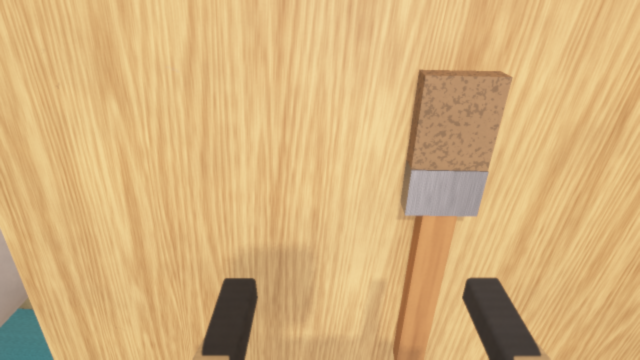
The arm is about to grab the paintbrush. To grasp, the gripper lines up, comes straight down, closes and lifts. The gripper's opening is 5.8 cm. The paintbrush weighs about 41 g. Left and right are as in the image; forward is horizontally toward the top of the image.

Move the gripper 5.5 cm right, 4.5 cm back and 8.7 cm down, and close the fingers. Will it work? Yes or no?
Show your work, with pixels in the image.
Open fingertips: (389, 233) and (495, 233)
Their height above the table: 0.8 cm
Way in: clear.
The fingers overlap it by 0.4 cm from their tips.
Width at the pads: 1.7 cm
Once gripped, the pads press on it head-on.
Weight: about 41 g
Center of mass: (433, 227), 0.3 cm horizontally from the middle of where it's gripped
The pads can hold that.
Answer: Yes

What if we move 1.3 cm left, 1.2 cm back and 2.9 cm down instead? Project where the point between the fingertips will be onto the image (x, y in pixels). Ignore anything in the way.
(314, 253)

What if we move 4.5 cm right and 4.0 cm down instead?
(470, 210)

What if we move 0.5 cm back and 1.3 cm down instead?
(355, 270)

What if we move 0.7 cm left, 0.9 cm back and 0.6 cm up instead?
(334, 328)

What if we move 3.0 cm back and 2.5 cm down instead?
(350, 298)

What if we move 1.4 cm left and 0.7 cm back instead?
(311, 305)

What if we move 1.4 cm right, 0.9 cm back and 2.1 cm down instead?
(395, 262)

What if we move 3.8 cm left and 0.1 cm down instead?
(225, 285)
